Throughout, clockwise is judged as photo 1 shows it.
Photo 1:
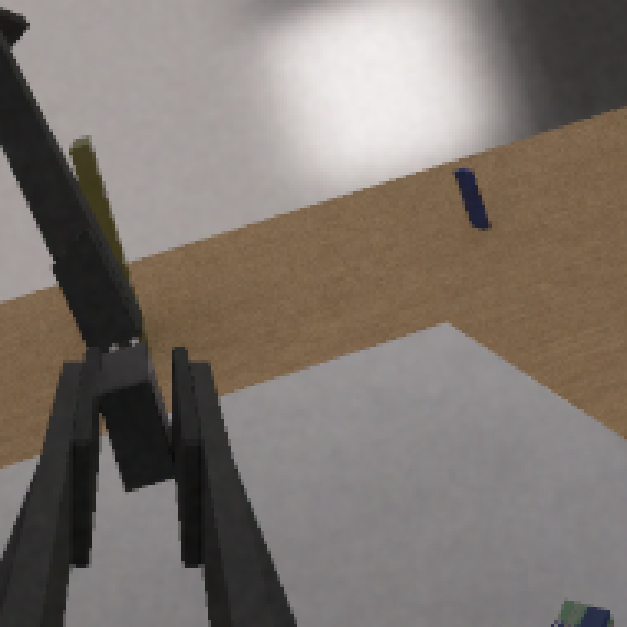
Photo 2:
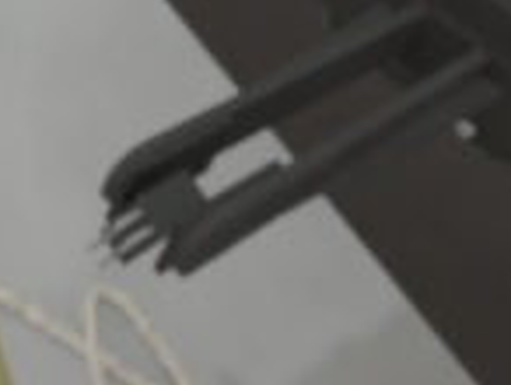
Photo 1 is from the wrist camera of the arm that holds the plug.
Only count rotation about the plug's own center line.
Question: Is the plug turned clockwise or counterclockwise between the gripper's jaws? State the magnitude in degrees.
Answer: 16.4 deg counterclockwise
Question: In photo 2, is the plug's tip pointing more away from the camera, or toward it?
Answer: Toward
